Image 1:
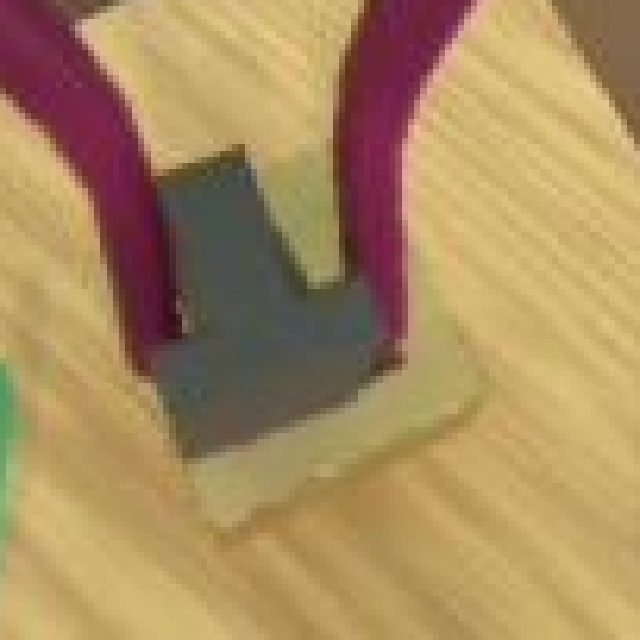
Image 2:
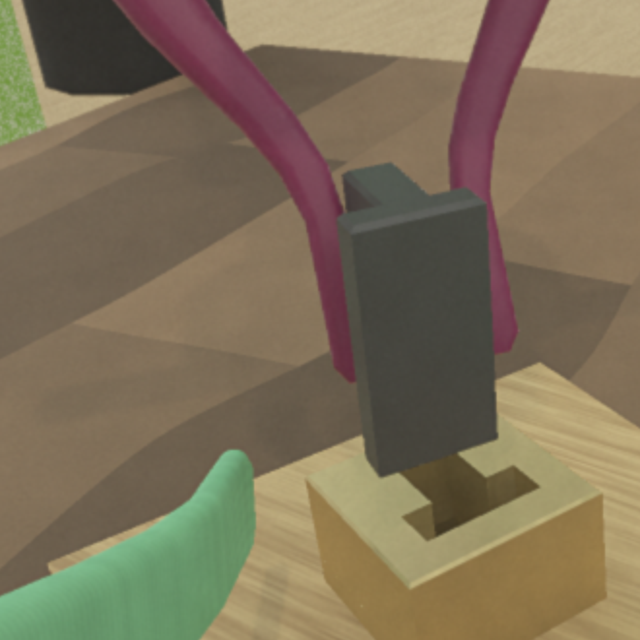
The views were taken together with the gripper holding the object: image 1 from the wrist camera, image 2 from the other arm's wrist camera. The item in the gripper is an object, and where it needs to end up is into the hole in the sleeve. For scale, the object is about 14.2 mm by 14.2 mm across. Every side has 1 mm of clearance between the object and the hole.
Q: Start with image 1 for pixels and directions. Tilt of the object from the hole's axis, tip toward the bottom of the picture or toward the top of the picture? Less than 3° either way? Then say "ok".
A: ok
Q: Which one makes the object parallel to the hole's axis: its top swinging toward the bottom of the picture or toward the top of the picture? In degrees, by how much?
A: Up, 2°
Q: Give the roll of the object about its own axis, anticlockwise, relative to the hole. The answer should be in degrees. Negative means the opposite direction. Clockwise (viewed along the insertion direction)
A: -7
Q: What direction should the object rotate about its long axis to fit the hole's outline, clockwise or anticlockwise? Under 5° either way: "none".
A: Anticlockwise
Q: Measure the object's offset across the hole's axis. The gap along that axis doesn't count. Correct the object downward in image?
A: No
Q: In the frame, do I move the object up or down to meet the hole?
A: up
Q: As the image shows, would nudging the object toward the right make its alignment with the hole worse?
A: No
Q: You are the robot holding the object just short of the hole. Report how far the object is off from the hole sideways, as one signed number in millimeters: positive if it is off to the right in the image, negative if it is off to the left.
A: -3.3 mm
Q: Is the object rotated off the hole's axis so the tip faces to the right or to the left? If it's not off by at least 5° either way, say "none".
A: none
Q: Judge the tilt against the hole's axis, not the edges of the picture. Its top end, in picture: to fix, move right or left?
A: left
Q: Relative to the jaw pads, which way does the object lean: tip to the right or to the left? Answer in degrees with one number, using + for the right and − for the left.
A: -2
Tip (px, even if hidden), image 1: (238,351)
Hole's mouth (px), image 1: (280,325)
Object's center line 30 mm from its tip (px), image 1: (237,263)
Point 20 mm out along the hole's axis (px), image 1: (278,262)
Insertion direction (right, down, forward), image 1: [0.02, 0.24, 0.97]
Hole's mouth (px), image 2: (450,482)
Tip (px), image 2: (415,429)
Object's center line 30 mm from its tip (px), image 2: (393,188)
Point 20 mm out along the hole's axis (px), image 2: (434,342)
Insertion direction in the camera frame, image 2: [0.04, 0.88, 0.48]
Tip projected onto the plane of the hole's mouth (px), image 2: (426,510)
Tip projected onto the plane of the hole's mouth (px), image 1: (243,380)
